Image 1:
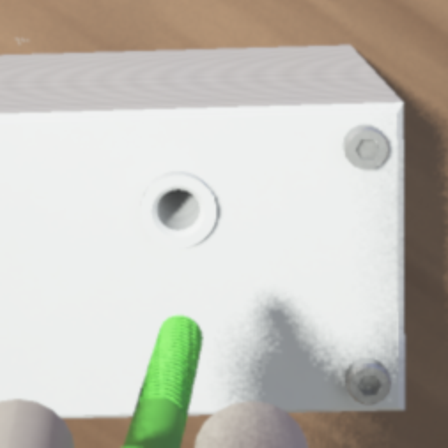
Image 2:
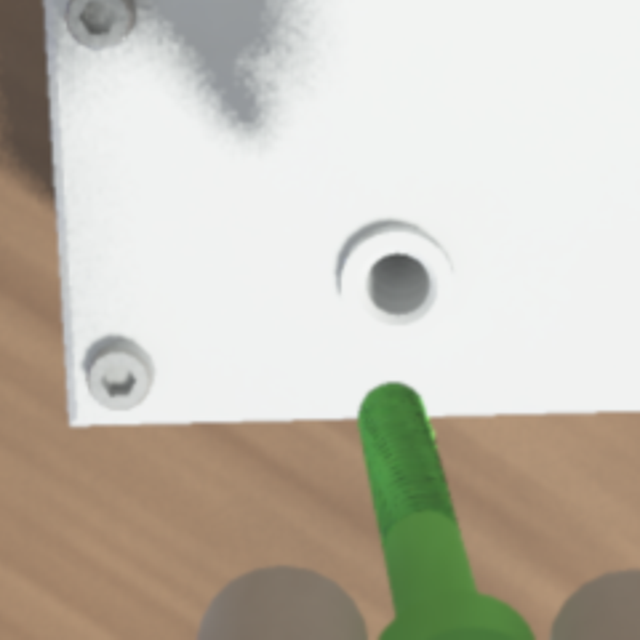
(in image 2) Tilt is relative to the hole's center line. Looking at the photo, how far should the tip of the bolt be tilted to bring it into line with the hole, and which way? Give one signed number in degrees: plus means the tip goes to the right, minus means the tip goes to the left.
9.5°
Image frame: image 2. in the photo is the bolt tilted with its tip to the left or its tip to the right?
left
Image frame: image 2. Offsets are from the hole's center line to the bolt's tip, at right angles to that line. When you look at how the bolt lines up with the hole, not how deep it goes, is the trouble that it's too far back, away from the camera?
No
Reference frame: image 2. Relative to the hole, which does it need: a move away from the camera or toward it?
away
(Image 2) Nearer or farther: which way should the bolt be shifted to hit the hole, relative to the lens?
Farther
